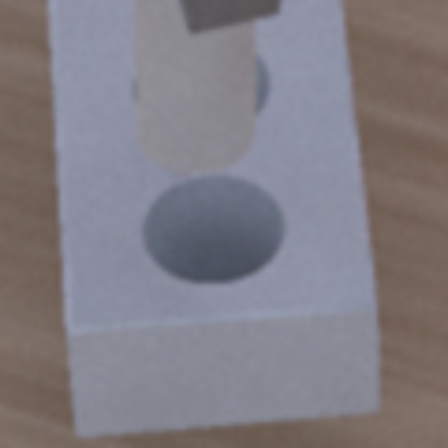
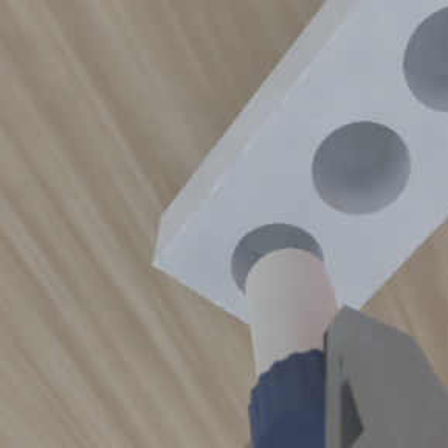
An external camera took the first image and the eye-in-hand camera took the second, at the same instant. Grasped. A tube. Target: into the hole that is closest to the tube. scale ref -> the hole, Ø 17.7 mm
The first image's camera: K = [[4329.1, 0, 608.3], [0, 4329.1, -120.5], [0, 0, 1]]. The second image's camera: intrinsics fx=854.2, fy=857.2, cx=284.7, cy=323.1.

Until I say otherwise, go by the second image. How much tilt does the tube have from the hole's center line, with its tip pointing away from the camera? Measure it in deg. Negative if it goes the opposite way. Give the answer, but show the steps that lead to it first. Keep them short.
If it were straight, the tube would be seen about 30° from end-on
It's seen about 29° from end-on
Its rear end leans 30 - 29 = 1° toward the camera, so its tip points away from the camera
Answer: 1

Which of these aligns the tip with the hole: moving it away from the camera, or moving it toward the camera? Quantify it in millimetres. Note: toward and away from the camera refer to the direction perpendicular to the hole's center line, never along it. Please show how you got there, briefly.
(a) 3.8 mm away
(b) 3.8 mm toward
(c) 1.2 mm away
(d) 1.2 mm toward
The second image: tip at (287, 283), hole at (277, 265)
The first image: tip at (196, 136), hole at (213, 229)
Let g be the gap along the axis, d the offset away from the second image's camera, and s the offset to the right in the second image
s ≈ 1.5 mm
In the second image it looks 3.2 mm out along the axis: 0.49 g + 0.87 d - 0.01 s = 3.2
In the first image it looks 11.5 mm out along the axis: 0.64 g - 0.56 d + 0.52 s = 11.5
Solving: g = 13.4 mm, d = -3.8 mm
Answer: a

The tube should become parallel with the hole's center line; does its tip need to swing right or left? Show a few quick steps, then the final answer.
Tip at (287, 283)
30 mm back along its center line: (309, 384)
If it were straight, that would be at (296, 389)
The difference has a component of 13.4 px right
At about 6.94 px/mm, that's 13.4 / 6.94 = 1.9 mm
Its rear end leans asin(1.9 / 30) = 4° that way, so its tip points left
Answer: right

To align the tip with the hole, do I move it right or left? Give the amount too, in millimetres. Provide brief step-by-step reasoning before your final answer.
Tip at (287, 283), hole at (277, 265)
Gap along the axis ≈ 13.4 mm
Pushed straight in, it lands at (284, 247)
Its miss has a component of 7.9 px right
Scale that way ≈ 5.32 px/mm
Offset = 7.9 / 5.32 = 1.5 mm
Answer: left, 1.5 mm
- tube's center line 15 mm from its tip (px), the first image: (195, 48)
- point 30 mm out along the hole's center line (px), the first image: (205, 67)
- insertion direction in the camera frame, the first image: [-0.03, 0.70, 0.71]
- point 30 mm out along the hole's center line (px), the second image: (283, 357)
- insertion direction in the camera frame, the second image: [-0.04, -0.54, 0.84]
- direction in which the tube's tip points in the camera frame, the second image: [-0.10, -0.52, 0.85]
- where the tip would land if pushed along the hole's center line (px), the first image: (200, 206)
